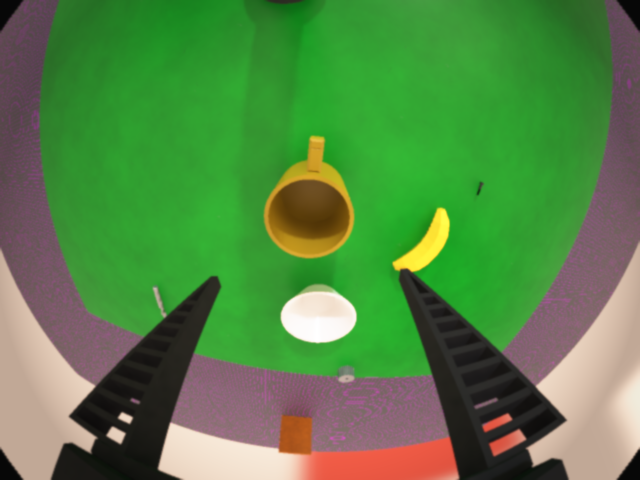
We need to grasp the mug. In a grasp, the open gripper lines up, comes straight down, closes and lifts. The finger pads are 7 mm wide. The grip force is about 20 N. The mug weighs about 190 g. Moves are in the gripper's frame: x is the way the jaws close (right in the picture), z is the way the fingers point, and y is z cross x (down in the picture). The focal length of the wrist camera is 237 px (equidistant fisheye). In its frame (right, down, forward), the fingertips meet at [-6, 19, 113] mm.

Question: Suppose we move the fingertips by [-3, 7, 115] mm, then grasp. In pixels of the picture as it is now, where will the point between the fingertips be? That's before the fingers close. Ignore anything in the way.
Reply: [309, 209]

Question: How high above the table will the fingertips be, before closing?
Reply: 55 mm

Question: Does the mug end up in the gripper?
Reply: Yes.
